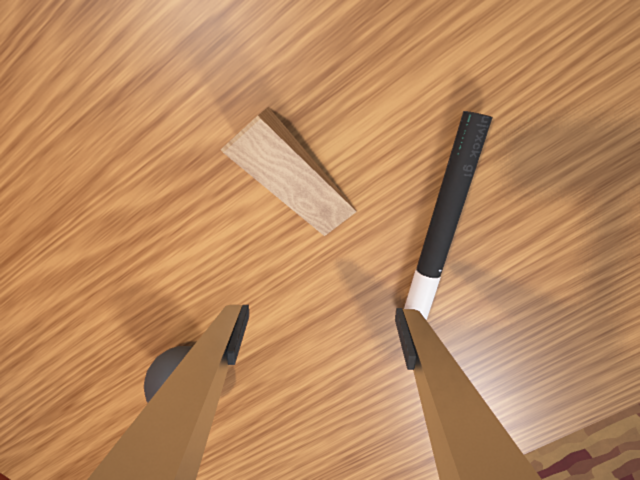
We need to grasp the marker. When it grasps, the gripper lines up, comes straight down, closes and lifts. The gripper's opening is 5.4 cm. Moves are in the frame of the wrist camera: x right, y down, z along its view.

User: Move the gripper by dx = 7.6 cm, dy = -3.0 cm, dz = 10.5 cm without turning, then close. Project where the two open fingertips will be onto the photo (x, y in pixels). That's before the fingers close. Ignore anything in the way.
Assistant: (400, 233) and (487, 235)

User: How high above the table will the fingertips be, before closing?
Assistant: 0.8 cm

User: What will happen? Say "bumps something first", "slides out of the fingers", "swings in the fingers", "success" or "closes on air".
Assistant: success

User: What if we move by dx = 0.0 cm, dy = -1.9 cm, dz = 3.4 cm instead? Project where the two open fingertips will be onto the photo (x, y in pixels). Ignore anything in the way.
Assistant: (262, 255) and (381, 257)

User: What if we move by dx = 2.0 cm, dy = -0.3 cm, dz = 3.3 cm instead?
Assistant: (305, 291) and (425, 294)
